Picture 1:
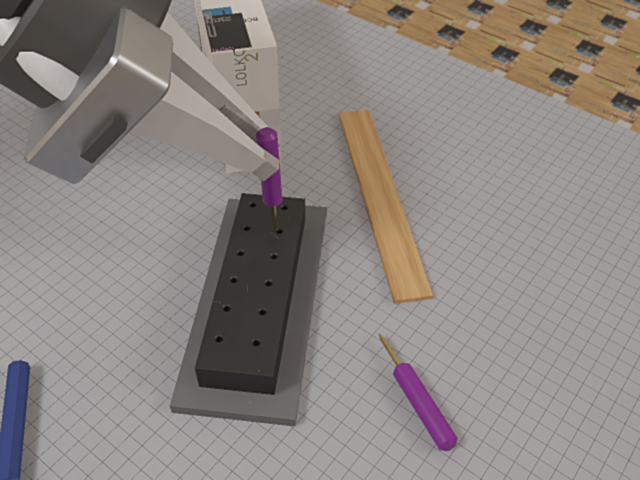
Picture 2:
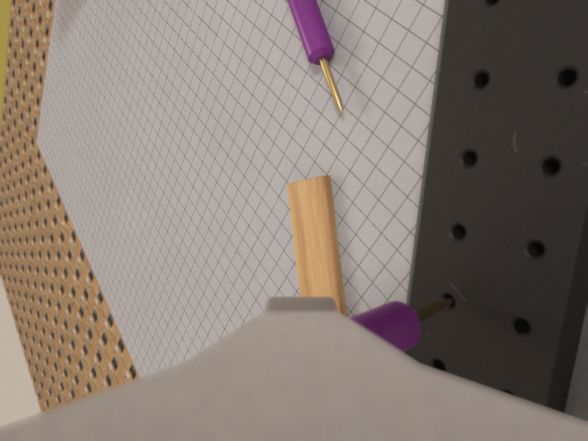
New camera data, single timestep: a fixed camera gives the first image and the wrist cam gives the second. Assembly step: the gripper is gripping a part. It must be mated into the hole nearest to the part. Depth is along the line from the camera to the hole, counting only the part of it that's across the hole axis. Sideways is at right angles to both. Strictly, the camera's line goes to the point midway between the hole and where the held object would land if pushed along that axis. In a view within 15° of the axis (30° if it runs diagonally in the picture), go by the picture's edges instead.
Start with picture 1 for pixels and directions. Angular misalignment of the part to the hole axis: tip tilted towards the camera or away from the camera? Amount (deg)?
1 deg towards
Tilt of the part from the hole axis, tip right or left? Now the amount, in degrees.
1 deg right
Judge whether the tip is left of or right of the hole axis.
Left
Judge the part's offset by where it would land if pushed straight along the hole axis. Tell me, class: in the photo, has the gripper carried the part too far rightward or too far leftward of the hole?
It has carried it too far leftward.
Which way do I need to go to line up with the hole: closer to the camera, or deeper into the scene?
Deeper into the scene.
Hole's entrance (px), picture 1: [279, 231]
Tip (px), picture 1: [275, 231]
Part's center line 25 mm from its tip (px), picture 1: [272, 198]
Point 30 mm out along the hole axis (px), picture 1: [277, 192]
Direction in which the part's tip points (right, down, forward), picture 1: [0.02, 0.67, 0.74]
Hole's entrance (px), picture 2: [447, 301]
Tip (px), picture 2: [452, 300]
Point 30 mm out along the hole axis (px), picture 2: [375, 330]
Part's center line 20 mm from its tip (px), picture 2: [409, 320]
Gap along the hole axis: 1 mm
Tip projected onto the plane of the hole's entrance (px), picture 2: [454, 299]
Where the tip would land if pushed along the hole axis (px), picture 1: [275, 232]
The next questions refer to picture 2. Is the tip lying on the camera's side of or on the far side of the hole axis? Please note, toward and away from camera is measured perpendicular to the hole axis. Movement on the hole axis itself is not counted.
Camera's side
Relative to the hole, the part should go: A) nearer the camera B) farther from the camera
B
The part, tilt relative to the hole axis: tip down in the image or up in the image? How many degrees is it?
2 deg up
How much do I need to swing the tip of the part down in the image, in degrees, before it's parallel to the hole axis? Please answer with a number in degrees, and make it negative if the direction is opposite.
2
